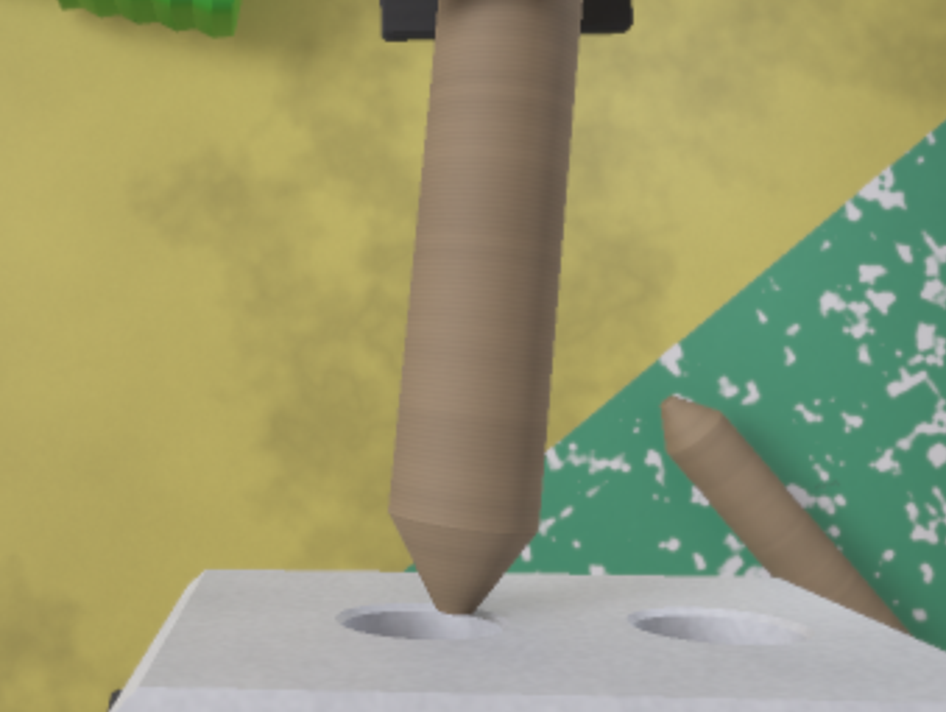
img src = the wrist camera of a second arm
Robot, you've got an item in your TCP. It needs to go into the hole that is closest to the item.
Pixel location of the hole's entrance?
[421, 620]
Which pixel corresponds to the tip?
[454, 611]
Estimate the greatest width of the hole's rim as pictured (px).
161 px
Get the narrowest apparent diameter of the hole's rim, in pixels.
33 px
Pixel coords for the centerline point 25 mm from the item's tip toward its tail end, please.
[482, 297]
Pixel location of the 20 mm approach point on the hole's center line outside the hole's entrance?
[418, 360]
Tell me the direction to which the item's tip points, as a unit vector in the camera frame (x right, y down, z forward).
[-0.11, 0.99, -0.12]
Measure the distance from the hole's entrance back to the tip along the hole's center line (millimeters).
0.3 mm
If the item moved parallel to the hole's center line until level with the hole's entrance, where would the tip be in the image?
[454, 615]
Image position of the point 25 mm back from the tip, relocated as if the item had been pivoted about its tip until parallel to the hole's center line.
[449, 295]
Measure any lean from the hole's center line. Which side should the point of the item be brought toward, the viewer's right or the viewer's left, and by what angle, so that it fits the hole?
The viewer's right, 6°
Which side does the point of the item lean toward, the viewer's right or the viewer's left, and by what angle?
The viewer's left, 6°
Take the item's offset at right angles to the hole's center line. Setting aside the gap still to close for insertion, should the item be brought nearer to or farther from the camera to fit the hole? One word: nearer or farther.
nearer
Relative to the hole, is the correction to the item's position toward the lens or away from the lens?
Toward the lens
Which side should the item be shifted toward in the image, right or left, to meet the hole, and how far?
Left, 2.5 mm
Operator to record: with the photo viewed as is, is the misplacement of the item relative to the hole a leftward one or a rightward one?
Rightward
